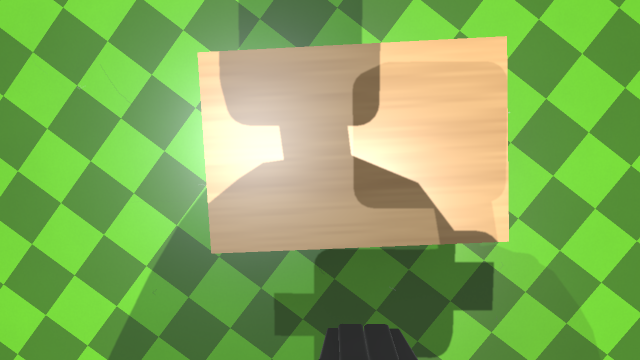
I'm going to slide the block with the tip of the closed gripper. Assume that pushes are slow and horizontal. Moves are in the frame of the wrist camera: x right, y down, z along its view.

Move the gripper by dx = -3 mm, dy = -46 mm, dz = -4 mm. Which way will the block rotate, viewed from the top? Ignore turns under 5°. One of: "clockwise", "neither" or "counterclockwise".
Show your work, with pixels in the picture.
The push goes from (363, 354) to (353, 199).
In the picture, it goes mostly up.
The center of mass is at (350, 146).
The push's line passes through the center of mass.
Pushing up, through the center of mass, slides it with almost no turn.
Answer: neither
